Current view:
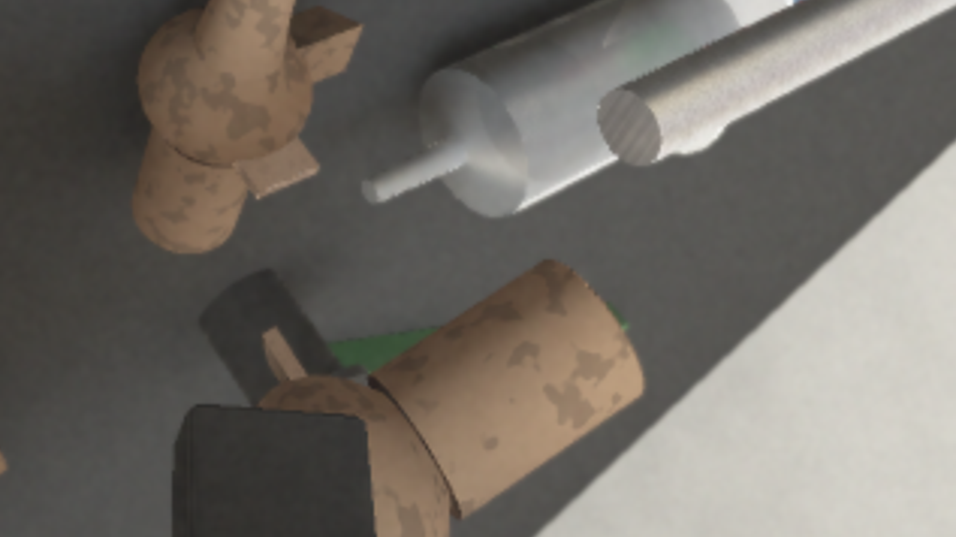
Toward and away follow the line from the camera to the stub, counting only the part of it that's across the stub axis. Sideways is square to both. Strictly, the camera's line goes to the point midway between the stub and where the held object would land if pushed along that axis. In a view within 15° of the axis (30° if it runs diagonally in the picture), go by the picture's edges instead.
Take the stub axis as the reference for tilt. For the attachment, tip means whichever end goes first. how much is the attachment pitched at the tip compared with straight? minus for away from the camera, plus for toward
+20°
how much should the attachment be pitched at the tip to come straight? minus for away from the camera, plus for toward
-20°
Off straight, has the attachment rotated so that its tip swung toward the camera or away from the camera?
Toward the camera
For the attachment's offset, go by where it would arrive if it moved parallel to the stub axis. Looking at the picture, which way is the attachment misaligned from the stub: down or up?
Down
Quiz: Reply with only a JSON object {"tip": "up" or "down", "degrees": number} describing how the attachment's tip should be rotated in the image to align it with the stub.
{"tip": "down", "degrees": 4}
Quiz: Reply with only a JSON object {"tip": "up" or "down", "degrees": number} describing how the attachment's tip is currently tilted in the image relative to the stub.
{"tip": "up", "degrees": 4}
